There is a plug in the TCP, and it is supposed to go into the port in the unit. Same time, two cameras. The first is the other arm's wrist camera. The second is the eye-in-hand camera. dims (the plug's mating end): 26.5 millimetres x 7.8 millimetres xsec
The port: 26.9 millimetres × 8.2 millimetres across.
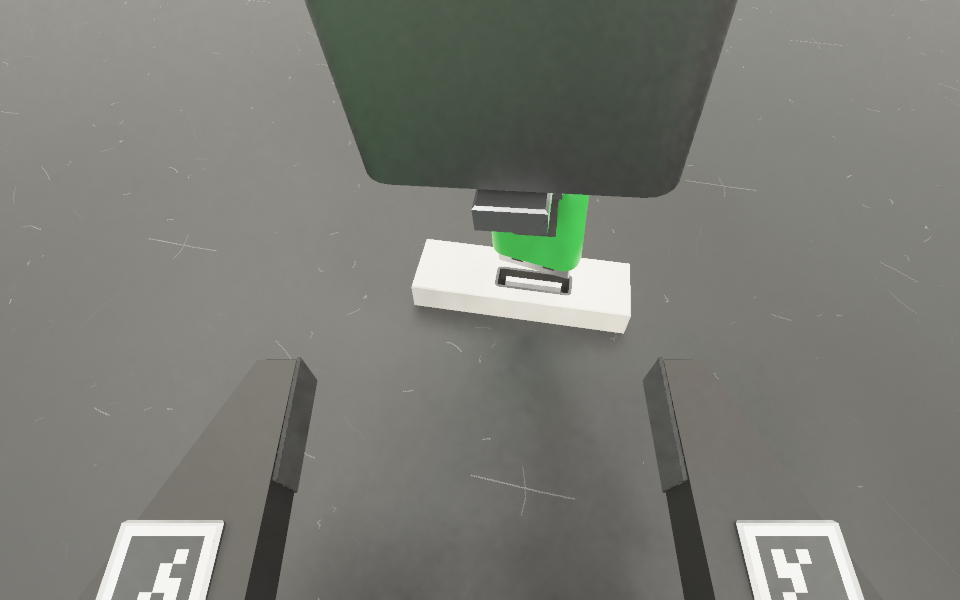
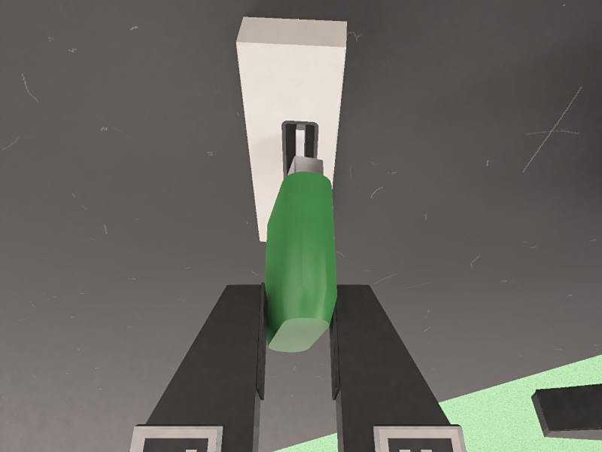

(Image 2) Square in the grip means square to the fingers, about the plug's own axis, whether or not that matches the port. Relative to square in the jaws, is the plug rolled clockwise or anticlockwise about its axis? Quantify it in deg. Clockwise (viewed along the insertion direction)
14 degrees clockwise
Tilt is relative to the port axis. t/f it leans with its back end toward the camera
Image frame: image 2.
false
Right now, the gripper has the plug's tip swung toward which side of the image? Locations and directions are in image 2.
Left
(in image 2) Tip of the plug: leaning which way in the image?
Left
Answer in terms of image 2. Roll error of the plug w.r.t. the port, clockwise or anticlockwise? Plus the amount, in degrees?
14 degrees clockwise
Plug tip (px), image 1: [536, 261]
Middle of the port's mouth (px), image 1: [533, 280]
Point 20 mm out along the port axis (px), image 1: [538, 244]
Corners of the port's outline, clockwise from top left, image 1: [500, 268], [569, 277], [568, 293], [497, 284]
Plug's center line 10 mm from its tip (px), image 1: [536, 243]
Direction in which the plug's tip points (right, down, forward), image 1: [0.09, 0.55, 0.83]
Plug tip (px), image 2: [297, 187]
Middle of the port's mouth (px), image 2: [299, 159]
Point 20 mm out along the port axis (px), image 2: [294, 211]
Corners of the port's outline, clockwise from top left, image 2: [285, 123], [315, 124], [312, 190], [287, 188]
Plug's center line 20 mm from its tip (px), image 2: [297, 248]
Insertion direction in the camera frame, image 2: [0.08, -0.81, 0.58]
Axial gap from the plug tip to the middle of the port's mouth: 11.1 mm
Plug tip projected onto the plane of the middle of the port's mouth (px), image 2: [300, 159]
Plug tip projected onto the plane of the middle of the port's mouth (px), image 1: [533, 280]
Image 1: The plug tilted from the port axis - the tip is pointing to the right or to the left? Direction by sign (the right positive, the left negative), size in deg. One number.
4
